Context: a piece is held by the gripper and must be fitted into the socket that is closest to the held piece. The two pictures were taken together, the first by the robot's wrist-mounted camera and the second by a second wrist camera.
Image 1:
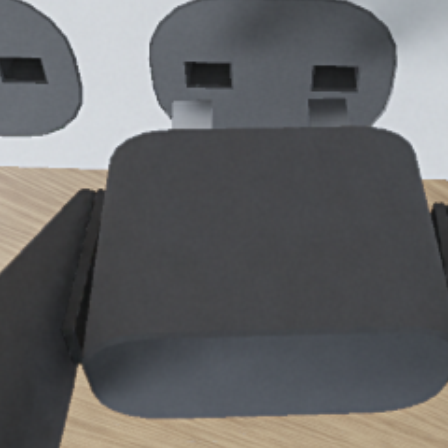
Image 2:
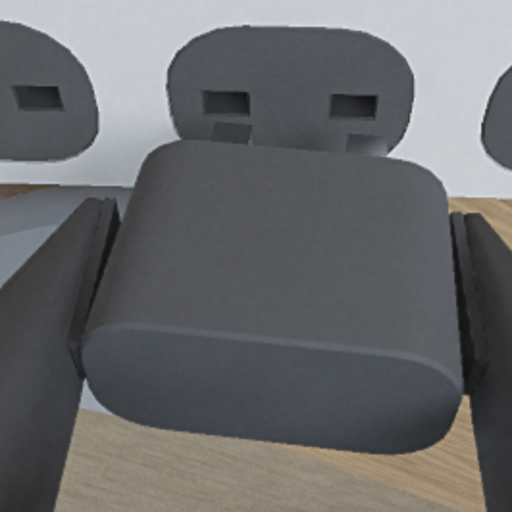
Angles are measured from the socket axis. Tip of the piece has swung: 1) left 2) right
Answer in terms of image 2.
2
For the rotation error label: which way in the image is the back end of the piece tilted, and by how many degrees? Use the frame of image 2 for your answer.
Left, 4.2°
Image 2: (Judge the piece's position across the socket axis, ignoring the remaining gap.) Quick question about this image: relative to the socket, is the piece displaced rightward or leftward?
It's displaced rightward.
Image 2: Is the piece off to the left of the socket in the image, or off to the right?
It's off to the right.
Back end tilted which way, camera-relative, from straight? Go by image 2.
Toward the camera.
